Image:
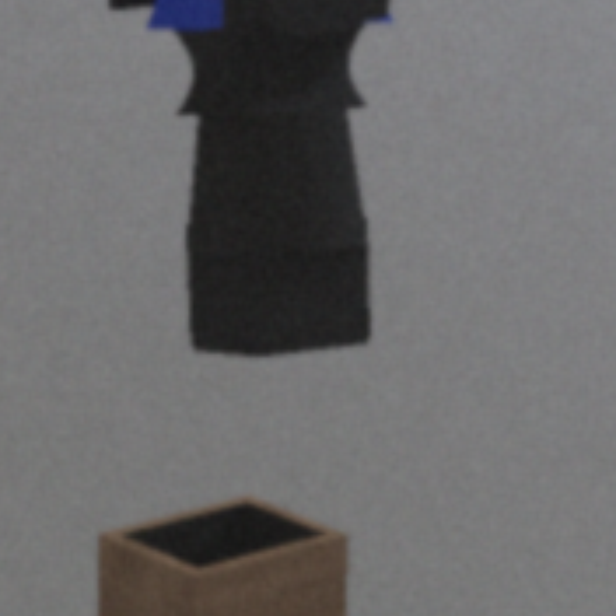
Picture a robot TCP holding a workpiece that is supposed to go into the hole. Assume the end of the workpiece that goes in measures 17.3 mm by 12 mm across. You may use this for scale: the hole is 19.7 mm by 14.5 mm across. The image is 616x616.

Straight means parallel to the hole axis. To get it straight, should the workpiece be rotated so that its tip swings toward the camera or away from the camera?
Away from the camera

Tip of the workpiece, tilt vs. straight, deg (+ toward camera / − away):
10°

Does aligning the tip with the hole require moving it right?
no

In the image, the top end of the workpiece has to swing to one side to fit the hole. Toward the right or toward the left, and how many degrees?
Toward the right, 3°

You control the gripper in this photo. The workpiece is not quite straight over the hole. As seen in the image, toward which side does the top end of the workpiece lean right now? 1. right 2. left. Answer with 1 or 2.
2

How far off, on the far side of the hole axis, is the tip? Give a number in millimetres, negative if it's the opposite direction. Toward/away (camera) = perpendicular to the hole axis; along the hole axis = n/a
5.9

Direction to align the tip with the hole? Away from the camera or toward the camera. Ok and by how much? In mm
5.9 mm toward

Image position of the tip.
(281, 347)

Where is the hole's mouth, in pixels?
(223, 534)

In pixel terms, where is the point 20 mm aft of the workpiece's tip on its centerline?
(275, 172)

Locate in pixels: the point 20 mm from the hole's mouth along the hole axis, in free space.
(226, 369)

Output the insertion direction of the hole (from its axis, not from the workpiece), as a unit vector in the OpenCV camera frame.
[-0.03, 0.91, 0.41]

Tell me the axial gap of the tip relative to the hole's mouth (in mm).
21.0

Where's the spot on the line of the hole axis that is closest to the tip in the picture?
(226, 360)

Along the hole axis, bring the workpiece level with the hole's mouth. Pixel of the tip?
(276, 519)

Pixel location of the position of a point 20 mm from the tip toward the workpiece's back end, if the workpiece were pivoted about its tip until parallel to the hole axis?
(285, 176)
